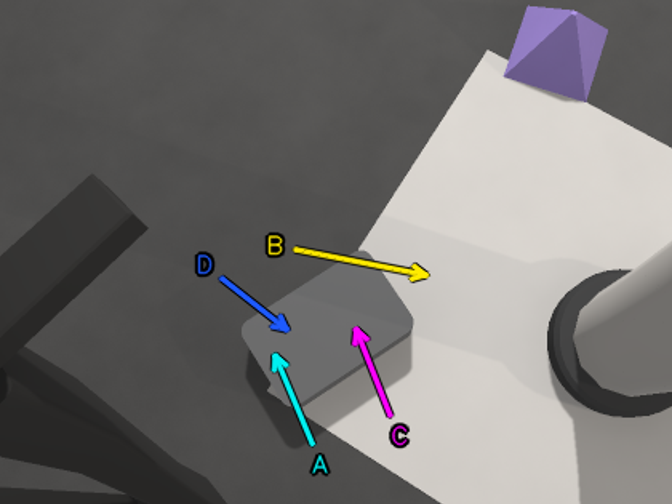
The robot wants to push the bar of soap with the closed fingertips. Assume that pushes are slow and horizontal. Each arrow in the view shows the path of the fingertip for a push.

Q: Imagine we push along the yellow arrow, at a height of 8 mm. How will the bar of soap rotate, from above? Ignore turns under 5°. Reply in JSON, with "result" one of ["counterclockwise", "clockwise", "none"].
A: {"result": "clockwise"}
